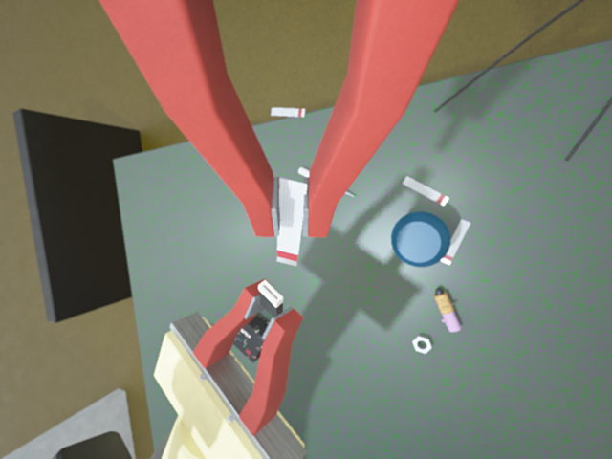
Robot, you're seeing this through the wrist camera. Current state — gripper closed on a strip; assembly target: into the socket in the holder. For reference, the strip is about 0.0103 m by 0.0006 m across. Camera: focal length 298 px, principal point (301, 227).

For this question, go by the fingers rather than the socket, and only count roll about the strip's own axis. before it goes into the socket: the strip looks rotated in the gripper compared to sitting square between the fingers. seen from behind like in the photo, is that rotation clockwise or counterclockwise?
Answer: clockwise
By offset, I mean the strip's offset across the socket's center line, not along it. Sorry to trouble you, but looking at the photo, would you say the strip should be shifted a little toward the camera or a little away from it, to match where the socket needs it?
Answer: toward
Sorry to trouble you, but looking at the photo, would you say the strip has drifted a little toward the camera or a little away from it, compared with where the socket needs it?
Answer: away
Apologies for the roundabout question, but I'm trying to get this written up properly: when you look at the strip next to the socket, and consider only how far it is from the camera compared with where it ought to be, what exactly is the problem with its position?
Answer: It's too far from the camera
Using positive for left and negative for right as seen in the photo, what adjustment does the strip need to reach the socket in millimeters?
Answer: +8.7 mm
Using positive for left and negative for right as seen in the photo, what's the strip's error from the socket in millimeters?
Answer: -8.7 mm
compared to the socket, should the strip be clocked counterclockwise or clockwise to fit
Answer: clockwise
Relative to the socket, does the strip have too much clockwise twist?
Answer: No.
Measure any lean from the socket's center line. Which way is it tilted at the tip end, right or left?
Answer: left
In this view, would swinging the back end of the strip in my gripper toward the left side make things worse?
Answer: No
